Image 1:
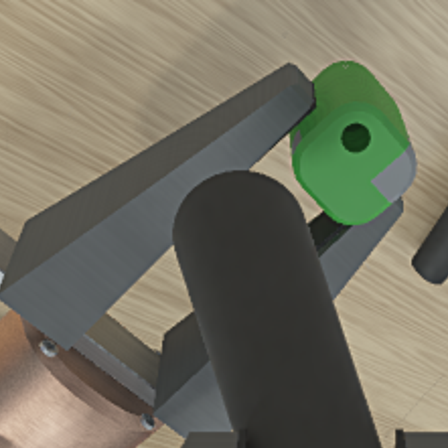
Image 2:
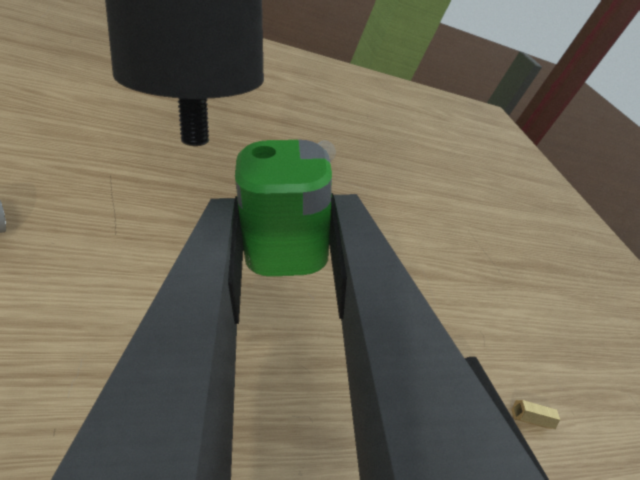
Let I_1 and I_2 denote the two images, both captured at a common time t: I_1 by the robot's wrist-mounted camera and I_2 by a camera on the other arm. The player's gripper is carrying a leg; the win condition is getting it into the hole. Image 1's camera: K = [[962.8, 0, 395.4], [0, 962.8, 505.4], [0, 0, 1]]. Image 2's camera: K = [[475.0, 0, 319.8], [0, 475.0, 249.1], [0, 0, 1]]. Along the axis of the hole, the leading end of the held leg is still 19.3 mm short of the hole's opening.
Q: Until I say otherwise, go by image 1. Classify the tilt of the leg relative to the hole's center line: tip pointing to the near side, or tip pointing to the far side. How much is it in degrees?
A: 0°
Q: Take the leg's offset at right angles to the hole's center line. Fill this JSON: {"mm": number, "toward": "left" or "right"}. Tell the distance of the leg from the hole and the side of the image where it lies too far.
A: {"mm": 29.9, "toward": "left"}
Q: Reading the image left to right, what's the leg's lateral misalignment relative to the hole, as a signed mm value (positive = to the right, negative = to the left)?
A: -29.9 mm
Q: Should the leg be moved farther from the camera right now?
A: No
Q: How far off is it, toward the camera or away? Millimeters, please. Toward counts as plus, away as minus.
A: -6.4 mm
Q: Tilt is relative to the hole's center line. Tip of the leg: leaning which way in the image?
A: Left
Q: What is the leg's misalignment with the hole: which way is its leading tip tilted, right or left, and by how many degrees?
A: Left, 8 degrees
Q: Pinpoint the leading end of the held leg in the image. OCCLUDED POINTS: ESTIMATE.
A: [232, 209]
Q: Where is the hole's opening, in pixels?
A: [355, 138]
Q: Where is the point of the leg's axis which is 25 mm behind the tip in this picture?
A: [248, 259]
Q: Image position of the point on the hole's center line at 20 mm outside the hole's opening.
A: [364, 171]
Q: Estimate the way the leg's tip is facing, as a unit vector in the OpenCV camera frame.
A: [-0.26, -0.63, 0.73]
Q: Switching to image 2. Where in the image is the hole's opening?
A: [263, 152]
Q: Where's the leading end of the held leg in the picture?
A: [195, 141]
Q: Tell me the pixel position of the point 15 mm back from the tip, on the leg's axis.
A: [190, 68]
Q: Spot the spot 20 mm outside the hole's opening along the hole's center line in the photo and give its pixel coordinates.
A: [258, 83]
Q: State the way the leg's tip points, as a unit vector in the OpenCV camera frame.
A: [-0.09, 0.81, 0.58]
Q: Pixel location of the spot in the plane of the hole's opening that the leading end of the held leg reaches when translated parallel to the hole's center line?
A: [207, 212]
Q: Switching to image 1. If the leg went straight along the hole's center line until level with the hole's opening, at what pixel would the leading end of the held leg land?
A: [232, 175]
